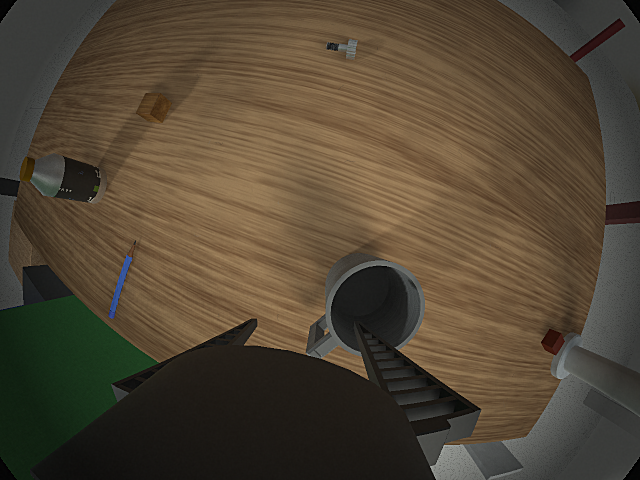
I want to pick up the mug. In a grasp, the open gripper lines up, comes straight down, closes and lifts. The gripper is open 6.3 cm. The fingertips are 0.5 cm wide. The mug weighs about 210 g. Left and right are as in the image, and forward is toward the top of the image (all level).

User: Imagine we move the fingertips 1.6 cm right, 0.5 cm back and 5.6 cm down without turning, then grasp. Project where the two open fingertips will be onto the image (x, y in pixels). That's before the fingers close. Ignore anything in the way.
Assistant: (292, 307) and (364, 307)

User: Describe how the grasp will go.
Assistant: It's held firmly, and lifts cleanly.

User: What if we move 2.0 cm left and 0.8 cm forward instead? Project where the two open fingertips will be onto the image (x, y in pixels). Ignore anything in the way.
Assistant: (228, 309) and (322, 313)

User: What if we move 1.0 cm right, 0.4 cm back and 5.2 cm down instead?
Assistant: (284, 307) and (357, 308)

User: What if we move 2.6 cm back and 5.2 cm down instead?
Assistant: (274, 330) and (345, 331)

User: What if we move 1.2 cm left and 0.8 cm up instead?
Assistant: (235, 325) and (335, 329)

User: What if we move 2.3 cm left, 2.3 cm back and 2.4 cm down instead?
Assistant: (239, 338) and (319, 342)

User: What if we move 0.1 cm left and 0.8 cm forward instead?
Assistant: (254, 311) and (352, 313)

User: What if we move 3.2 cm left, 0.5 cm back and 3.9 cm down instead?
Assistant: (233, 310) and (307, 314)

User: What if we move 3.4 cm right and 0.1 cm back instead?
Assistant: (308, 325) and (404, 323)
